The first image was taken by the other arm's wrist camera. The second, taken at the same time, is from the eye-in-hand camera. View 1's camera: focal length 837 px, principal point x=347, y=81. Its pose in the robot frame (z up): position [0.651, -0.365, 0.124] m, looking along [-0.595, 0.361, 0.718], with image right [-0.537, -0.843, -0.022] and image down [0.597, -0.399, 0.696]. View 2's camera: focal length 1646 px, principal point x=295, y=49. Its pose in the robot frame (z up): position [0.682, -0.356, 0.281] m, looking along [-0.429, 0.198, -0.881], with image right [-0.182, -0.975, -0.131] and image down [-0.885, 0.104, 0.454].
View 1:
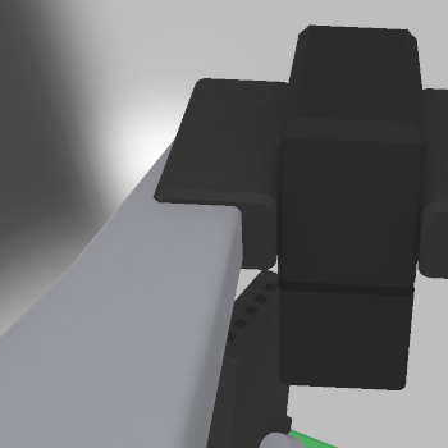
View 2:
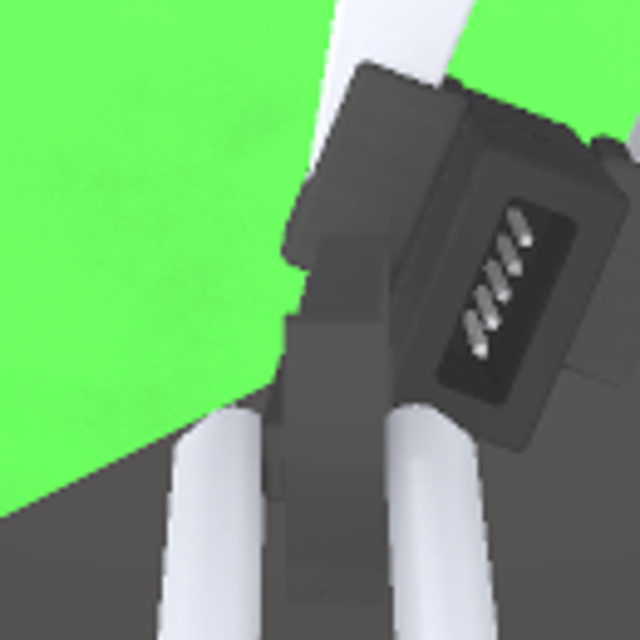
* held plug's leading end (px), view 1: x=251, y=310
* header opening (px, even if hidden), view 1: x=345, y=310
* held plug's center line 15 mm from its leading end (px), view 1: x=243, y=421
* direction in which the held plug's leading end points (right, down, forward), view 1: [0.11, -0.89, -0.44]
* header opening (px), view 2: x=506, y=302
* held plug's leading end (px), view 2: x=354, y=335
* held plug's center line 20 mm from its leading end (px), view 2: x=337, y=450
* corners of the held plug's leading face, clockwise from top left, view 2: x=316, y=233, x=389, y=233, x=391, y=435, x=319, y=434
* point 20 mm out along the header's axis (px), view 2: x=549, y=415
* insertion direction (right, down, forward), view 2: [0.01, -0.15, 0.99]
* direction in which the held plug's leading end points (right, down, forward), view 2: [0.08, -0.12, 0.99]
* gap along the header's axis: 4.3 mm
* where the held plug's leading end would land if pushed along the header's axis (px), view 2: x=352, y=314
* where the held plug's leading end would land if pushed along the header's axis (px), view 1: x=250, y=274

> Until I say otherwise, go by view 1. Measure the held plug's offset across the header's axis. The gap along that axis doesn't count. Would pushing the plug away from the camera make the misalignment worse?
Yes

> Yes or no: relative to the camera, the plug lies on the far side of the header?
Yes

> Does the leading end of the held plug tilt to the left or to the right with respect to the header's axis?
right

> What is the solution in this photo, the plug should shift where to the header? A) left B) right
B

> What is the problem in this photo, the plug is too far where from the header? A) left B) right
A

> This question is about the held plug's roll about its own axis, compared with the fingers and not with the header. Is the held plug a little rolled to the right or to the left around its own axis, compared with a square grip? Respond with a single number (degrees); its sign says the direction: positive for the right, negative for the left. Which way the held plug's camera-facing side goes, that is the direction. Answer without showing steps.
0

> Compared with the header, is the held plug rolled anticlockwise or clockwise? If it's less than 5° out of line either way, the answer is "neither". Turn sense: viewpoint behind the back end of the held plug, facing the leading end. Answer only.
anticlockwise

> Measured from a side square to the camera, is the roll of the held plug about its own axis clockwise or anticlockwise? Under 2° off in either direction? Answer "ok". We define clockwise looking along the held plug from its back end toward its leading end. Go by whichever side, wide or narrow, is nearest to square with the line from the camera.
anticlockwise

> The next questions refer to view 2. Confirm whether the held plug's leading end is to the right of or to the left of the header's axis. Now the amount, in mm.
left, 9.9 mm

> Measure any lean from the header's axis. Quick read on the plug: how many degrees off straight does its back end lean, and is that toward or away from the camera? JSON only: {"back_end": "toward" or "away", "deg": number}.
{"back_end": "toward", "deg": 2}

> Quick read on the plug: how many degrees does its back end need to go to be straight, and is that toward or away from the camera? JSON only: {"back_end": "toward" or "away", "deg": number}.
{"back_end": "away", "deg": 2}
